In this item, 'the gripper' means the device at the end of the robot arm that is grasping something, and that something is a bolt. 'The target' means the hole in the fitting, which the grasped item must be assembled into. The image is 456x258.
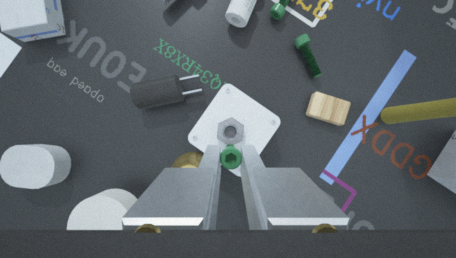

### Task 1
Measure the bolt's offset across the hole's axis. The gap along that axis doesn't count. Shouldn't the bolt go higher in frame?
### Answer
Yes
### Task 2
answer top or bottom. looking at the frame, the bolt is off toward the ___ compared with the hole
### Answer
bottom
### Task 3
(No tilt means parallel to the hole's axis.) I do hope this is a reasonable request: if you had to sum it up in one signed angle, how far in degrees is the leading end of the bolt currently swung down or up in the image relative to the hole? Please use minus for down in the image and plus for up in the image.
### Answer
+4.6°
